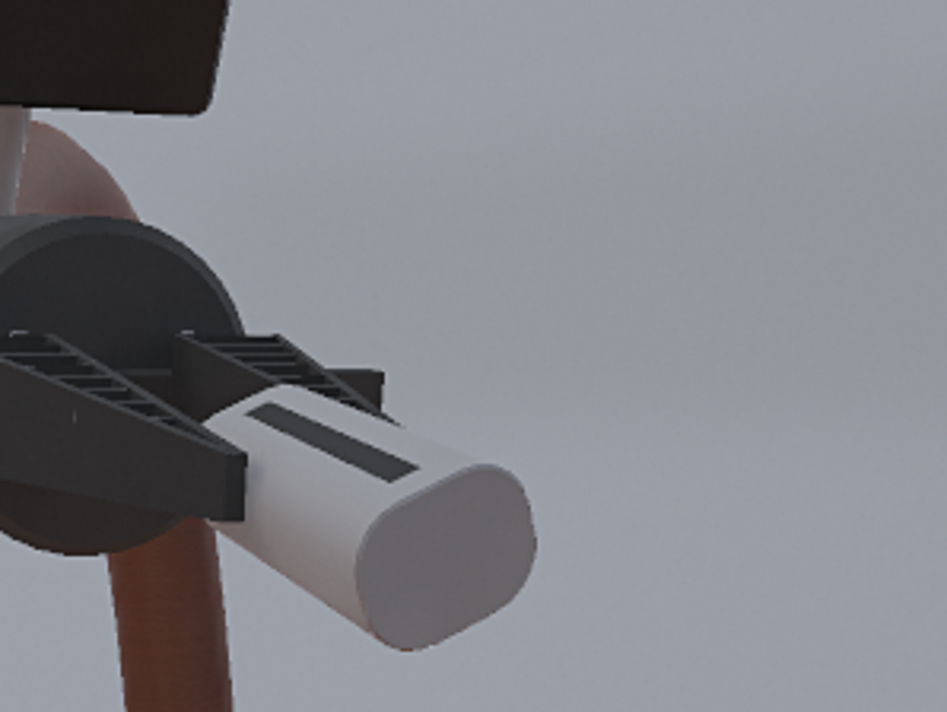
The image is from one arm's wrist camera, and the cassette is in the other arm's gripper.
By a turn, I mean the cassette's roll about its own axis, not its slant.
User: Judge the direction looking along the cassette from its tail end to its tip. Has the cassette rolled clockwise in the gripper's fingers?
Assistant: yes
